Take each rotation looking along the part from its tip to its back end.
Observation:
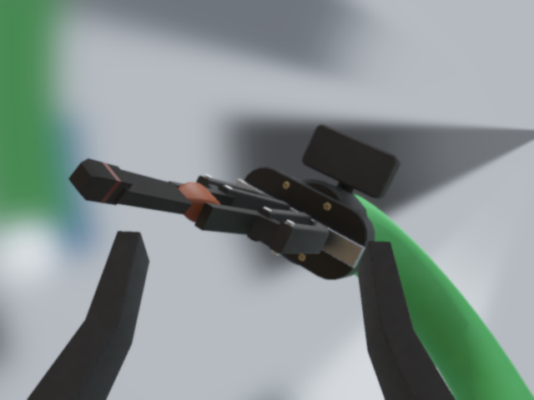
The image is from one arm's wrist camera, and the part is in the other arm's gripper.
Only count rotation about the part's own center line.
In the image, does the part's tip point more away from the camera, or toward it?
toward
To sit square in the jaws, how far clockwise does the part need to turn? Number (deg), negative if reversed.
-15
